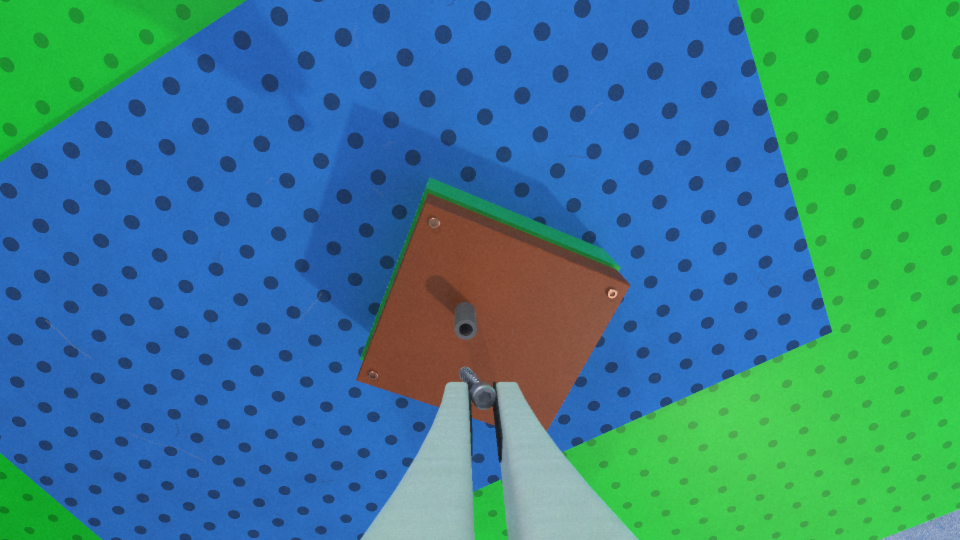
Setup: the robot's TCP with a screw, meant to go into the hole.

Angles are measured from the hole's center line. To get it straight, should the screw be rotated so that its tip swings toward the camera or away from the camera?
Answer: Toward the camera
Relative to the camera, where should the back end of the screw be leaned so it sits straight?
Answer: Away from the camera
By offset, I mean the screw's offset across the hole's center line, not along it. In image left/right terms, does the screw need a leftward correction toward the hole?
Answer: No
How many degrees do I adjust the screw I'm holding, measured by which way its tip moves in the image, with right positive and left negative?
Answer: 12°
